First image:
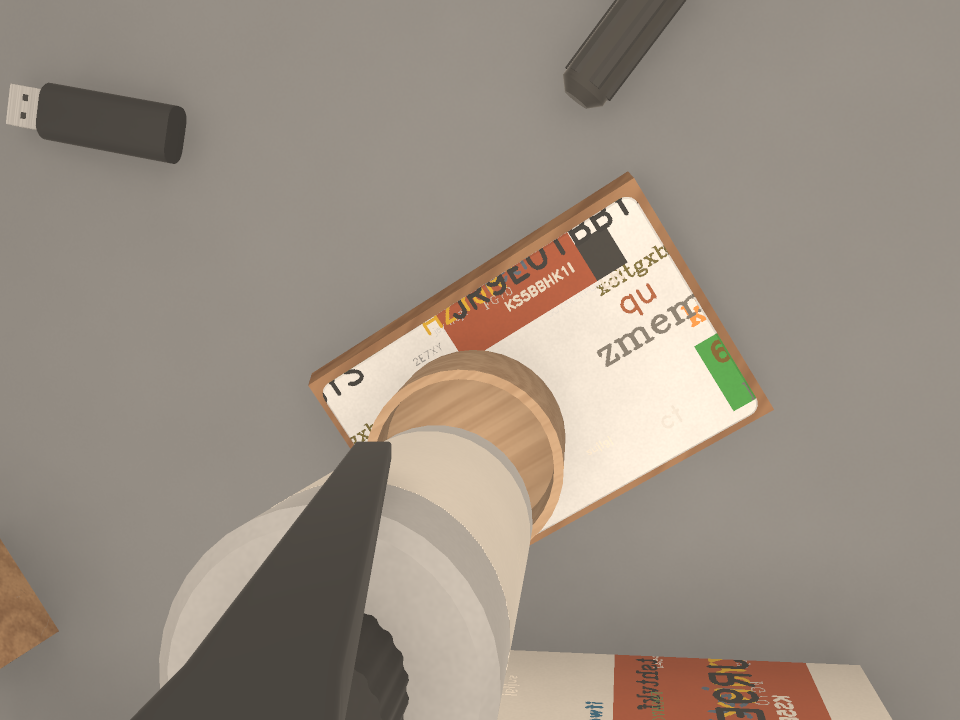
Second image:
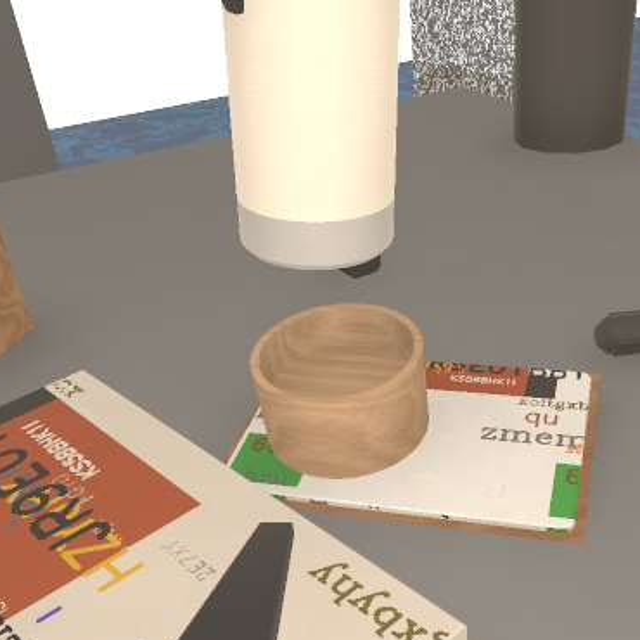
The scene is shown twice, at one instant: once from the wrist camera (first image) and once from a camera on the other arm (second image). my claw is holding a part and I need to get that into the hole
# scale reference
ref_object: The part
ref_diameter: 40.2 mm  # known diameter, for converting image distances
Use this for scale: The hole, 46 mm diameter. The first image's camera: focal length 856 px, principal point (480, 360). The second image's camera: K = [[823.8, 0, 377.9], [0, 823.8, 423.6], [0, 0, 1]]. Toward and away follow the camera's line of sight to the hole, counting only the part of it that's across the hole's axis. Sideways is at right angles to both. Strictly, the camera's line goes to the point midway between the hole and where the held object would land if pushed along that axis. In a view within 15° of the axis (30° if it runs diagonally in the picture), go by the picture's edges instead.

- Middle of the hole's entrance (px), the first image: (463, 467)
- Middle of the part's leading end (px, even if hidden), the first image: (439, 517)
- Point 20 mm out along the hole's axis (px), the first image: (451, 494)
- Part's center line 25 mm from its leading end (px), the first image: (418, 546)
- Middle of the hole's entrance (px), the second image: (336, 349)
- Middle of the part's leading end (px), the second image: (317, 242)
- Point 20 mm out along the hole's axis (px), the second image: (326, 290)
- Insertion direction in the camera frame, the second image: [0.10, 0.76, 0.64]
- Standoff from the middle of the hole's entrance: 34.6 mm
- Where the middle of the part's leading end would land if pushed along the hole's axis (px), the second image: (335, 348)
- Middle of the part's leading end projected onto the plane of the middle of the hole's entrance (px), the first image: (460, 467)

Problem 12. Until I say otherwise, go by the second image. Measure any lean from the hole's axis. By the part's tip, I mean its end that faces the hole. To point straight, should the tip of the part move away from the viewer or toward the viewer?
away

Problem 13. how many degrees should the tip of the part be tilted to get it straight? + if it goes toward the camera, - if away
-5°

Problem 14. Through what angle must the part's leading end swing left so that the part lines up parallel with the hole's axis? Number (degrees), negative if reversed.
-8

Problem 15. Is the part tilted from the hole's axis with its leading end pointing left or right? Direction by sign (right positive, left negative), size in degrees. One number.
-8

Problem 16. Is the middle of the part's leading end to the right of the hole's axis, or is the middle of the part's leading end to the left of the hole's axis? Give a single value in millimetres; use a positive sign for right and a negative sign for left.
-0.3
